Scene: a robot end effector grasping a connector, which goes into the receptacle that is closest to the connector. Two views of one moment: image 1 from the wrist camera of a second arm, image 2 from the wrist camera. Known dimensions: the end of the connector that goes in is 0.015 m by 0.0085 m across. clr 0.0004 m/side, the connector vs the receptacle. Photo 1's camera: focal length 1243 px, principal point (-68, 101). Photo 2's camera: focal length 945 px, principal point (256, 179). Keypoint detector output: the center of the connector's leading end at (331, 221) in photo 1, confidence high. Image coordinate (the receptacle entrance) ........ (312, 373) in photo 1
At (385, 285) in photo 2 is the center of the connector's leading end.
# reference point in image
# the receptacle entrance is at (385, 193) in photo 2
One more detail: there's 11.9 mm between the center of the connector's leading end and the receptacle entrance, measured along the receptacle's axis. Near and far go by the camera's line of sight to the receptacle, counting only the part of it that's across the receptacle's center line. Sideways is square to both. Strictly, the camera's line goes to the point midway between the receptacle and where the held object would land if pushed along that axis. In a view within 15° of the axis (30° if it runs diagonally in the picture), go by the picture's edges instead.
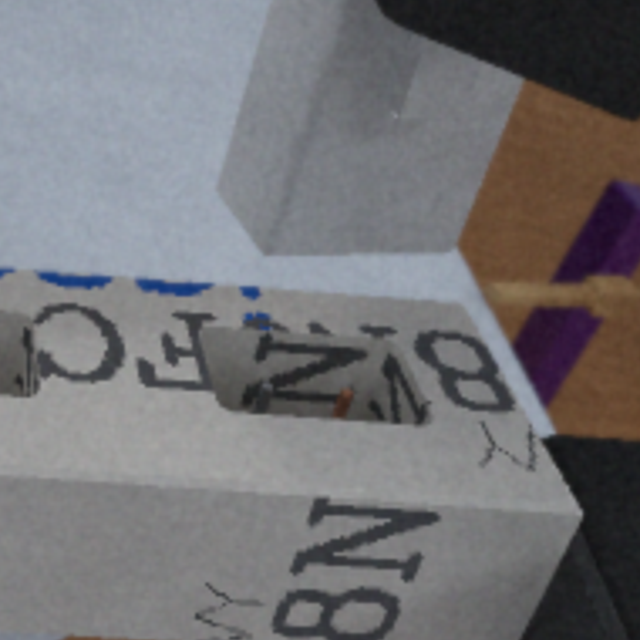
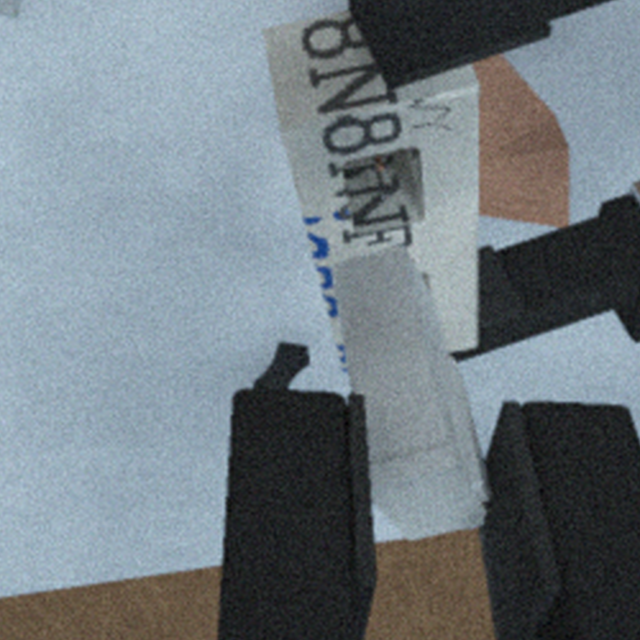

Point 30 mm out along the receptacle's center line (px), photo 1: (431, 8)
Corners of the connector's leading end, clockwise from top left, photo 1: (210, 188), (393, 188), (457, 255), (262, 259)
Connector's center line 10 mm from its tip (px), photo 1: (374, 98)
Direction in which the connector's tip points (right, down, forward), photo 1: [-0.14, 0.87, 0.47]
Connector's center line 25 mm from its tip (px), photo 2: (430, 502)
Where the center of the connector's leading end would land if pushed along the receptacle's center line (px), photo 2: (365, 201)
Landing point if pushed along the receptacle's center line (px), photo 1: (291, 350)
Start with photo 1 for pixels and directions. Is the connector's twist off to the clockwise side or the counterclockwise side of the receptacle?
counterclockwise
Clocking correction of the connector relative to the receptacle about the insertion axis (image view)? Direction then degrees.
CW 12 deg
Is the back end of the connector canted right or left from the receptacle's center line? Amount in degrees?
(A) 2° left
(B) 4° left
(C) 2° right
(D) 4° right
C
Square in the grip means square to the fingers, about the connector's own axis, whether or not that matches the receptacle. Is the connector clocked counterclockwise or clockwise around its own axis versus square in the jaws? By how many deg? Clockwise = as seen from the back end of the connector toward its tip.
Counterclockwise, 25°
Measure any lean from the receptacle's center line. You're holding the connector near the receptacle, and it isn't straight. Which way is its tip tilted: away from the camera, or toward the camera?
toward
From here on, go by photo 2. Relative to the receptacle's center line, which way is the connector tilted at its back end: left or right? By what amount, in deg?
Left, 1°
